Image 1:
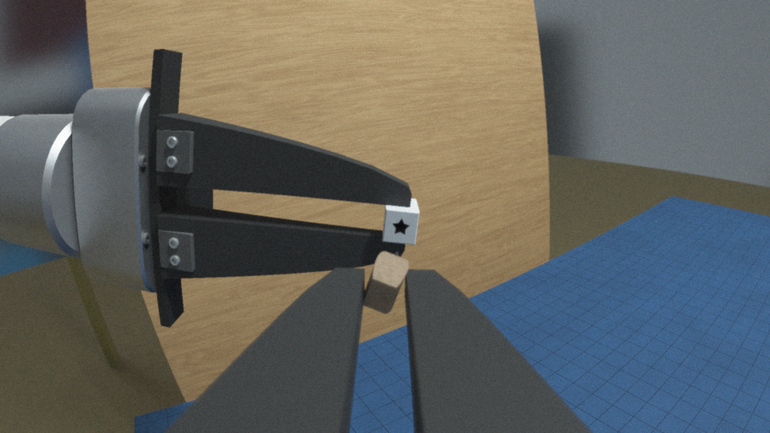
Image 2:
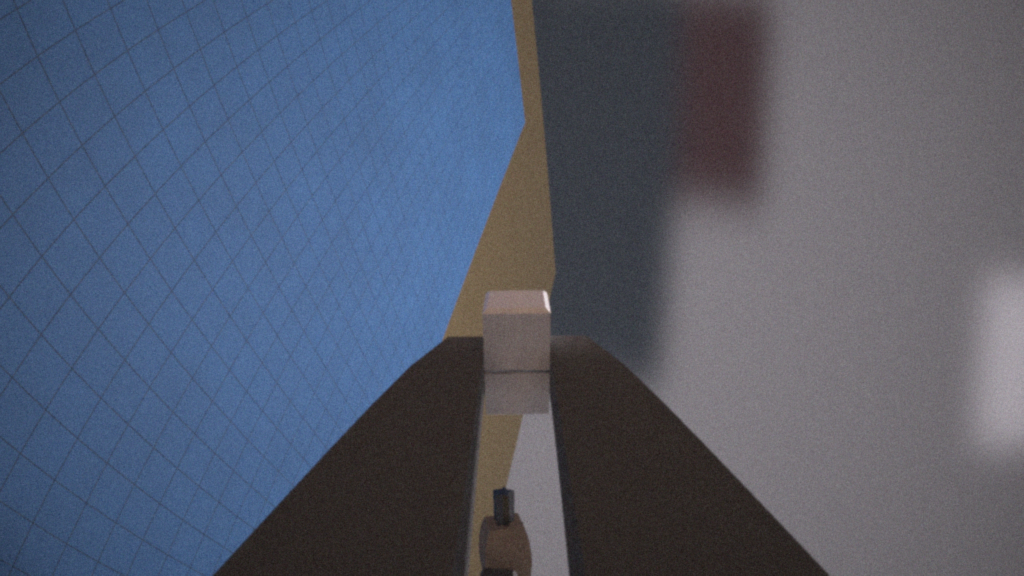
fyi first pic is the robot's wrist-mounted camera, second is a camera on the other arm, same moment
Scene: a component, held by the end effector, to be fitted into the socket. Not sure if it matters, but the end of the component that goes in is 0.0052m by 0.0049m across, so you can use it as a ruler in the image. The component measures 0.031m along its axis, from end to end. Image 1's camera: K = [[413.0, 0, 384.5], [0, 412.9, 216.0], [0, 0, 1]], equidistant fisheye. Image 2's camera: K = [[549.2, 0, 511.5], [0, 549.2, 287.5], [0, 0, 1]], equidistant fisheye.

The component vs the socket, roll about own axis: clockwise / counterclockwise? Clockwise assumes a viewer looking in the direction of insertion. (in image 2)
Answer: Clockwise
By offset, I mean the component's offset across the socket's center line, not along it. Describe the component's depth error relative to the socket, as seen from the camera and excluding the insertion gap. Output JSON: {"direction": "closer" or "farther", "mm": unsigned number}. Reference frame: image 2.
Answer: {"direction": "closer", "mm": 2.0}
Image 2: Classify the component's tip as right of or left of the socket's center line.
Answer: Left
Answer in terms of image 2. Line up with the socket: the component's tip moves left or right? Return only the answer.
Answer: Right
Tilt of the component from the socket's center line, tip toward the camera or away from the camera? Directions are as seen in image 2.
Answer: Away
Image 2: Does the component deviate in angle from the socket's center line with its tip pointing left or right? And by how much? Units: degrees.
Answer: 0°
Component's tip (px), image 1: (395, 257)
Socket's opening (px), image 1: (400, 227)
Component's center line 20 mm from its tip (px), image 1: (385, 281)
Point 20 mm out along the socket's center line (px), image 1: (402, 244)
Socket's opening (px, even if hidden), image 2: (517, 400)
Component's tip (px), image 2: (503, 491)
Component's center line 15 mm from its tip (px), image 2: (504, 541)
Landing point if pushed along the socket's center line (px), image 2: (501, 405)
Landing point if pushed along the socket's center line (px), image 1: (394, 235)
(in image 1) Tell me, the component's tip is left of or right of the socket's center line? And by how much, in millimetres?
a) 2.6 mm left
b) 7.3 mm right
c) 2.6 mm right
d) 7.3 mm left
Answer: a
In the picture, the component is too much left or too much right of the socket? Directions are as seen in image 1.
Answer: Too much left
